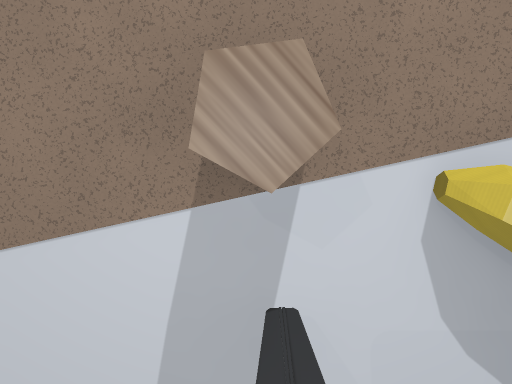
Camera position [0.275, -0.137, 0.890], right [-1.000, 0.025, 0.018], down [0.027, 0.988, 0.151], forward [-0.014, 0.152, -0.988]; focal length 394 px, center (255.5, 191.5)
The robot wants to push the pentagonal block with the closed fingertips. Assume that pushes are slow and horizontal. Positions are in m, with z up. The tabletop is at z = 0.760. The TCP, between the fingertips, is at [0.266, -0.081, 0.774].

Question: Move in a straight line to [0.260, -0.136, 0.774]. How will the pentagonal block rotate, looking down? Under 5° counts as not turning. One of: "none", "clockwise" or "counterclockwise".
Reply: counterclockwise

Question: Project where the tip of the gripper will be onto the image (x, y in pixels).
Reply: [300, 135]
